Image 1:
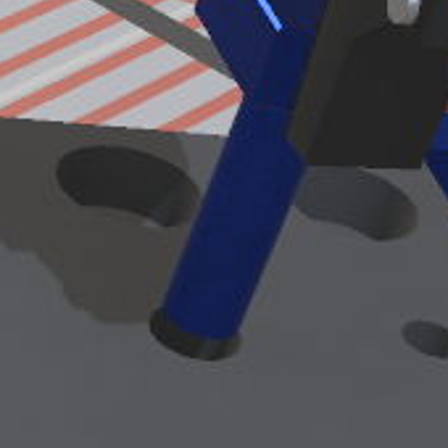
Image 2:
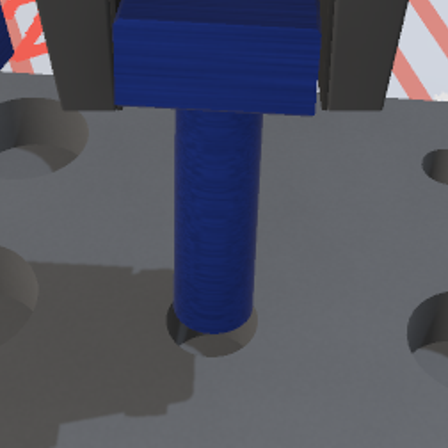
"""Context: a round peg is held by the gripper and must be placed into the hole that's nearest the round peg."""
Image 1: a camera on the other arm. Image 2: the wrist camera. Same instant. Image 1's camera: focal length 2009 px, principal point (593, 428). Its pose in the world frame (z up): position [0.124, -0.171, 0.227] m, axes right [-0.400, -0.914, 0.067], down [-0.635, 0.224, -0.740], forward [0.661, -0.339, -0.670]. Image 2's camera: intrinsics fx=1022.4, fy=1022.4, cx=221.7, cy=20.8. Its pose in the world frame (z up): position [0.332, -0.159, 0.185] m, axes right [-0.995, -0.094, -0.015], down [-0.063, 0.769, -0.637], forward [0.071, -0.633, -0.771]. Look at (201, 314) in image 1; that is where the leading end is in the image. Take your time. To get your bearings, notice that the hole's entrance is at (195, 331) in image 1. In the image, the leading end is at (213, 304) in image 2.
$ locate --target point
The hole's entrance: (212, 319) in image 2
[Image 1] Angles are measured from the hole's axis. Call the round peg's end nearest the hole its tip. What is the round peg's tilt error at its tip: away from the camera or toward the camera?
The tip is off by 2.2° toward the camera.

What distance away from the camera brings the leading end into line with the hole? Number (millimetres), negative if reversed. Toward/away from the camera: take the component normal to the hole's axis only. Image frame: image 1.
0.1

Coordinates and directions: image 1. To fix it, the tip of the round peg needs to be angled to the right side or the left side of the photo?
It needs to be angled to the right side.

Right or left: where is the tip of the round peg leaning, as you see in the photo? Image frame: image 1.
left
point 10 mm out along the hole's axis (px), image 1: (212, 273)
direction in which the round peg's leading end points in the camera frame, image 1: [-0.42, 0.77, 0.49]
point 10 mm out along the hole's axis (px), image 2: (212, 270)
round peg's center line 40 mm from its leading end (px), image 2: (220, 59)
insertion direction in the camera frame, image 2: [-0.01, 0.83, 0.55]
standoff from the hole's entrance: 3.1 mm
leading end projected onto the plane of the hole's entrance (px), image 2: (213, 319)
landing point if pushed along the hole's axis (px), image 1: (196, 332)

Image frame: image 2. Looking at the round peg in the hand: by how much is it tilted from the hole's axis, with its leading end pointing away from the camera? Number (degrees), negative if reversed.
-5.7

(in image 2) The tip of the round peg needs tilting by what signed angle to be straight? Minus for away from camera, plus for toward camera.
-5.7°
